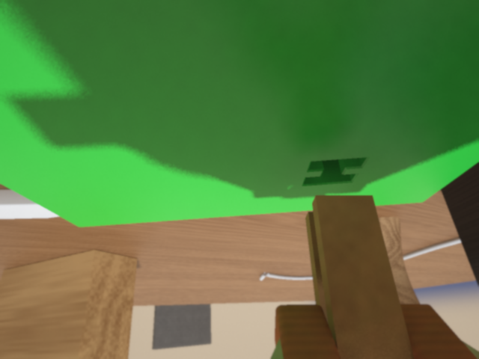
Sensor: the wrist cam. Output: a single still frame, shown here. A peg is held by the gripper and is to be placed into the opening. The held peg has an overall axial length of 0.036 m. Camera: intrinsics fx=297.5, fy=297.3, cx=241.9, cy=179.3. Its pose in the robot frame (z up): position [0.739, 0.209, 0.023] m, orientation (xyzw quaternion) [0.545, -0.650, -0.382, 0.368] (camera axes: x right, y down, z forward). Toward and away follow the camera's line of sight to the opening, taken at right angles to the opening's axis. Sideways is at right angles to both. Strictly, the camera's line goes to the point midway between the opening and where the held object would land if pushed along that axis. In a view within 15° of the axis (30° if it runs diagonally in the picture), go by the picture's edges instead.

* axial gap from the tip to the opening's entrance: 9 mm
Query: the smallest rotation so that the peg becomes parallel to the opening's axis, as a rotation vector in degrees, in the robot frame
[3, -5, 0]
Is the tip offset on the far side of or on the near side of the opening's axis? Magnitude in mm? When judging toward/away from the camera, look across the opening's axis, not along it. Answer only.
2 mm to the near side
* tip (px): (336, 207)
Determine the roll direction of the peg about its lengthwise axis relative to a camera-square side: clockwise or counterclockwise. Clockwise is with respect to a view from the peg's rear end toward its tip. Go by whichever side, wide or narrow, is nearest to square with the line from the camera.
clockwise
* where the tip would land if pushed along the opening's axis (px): (328, 170)
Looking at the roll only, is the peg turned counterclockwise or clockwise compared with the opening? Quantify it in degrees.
2° clockwise
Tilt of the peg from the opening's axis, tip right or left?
right
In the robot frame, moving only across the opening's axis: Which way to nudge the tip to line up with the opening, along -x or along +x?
-x
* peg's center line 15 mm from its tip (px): (349, 277)
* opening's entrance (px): (333, 172)
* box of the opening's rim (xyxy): [304, 158, 366, 185]
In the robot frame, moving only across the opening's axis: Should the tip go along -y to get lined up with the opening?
yes
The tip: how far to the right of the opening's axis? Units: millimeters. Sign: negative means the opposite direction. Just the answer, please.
-1
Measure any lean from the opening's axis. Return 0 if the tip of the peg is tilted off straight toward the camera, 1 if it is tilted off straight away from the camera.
1
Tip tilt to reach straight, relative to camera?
5° toward the camera.
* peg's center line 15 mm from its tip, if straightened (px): (351, 278)
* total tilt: 6°
